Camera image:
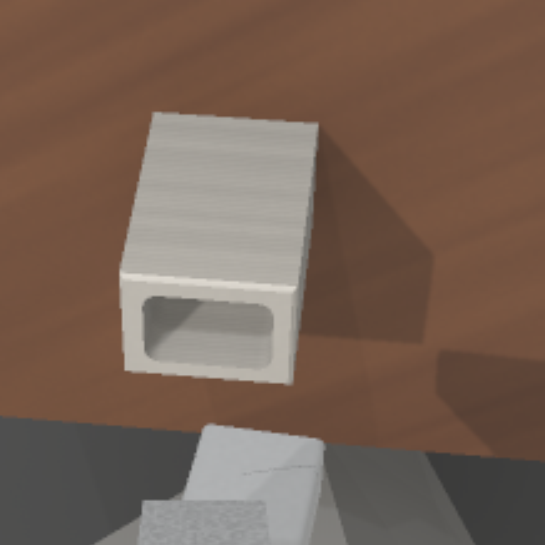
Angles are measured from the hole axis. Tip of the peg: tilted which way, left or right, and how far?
5° to the right

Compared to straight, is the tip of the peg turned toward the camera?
No

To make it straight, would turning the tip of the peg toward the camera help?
Yes

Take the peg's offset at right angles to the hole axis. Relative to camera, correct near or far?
Far

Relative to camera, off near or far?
Near

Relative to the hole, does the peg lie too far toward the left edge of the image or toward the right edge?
It lies too far toward the right edge.
